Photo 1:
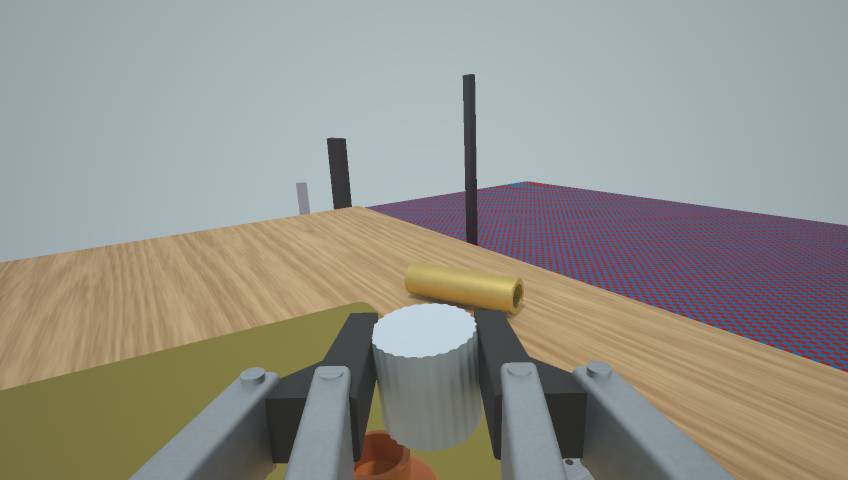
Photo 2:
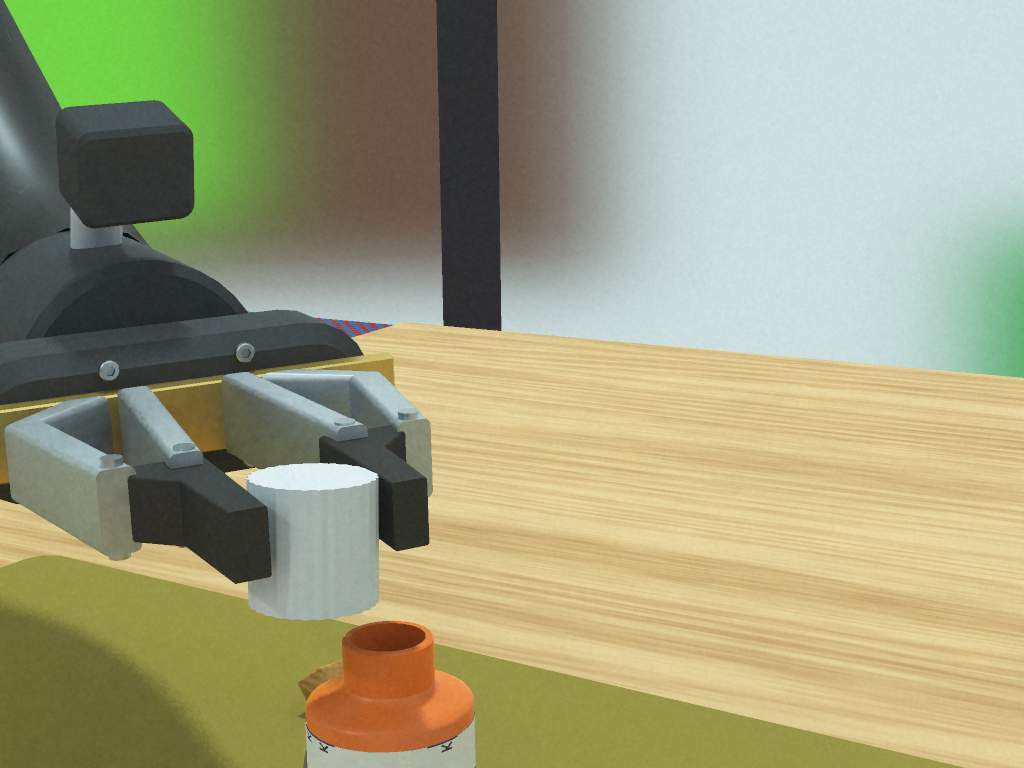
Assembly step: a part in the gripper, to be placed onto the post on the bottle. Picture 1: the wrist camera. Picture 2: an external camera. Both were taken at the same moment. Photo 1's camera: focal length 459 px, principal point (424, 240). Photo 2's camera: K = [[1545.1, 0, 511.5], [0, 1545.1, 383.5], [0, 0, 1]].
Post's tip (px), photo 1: (374, 453)
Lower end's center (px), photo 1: (432, 413)
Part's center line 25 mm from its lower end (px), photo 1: (423, 329)
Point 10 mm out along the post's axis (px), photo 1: (371, 421)
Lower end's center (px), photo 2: (314, 600)
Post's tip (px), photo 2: (387, 637)
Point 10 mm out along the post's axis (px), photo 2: (386, 591)
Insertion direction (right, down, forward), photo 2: [0.01, 0.98, 0.22]
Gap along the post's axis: 11.1 mm
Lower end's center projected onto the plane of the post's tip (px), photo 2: (316, 652)
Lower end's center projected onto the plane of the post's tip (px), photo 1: (434, 449)
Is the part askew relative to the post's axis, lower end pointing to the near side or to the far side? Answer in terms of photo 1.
Far side
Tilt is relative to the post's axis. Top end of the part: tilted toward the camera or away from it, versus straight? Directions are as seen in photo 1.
Toward
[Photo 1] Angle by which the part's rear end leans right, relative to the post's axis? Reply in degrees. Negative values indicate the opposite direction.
-3
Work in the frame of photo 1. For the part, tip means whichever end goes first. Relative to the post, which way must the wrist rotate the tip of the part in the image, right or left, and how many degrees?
Left, 3 degrees
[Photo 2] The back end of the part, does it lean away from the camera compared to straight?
Yes
